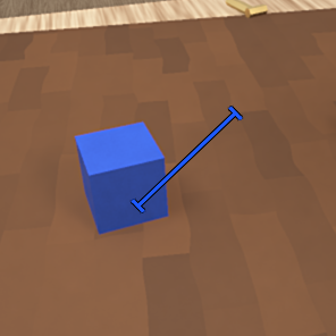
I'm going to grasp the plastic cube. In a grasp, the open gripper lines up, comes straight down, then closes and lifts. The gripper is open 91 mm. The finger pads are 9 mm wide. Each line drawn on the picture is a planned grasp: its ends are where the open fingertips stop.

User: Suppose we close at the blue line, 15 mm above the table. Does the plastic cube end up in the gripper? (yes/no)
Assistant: no
